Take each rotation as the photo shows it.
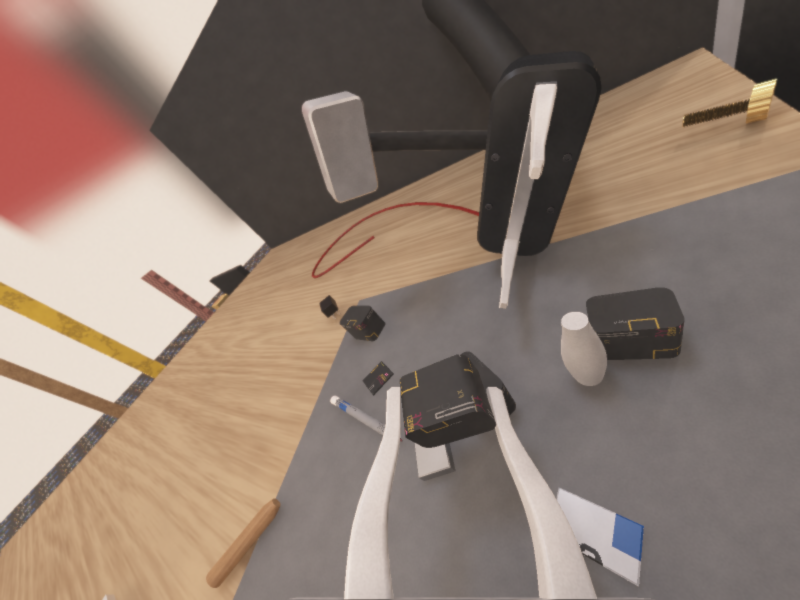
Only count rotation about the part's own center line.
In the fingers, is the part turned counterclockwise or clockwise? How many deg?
30.8° counterclockwise
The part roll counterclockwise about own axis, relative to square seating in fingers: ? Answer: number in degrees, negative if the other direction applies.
30.8
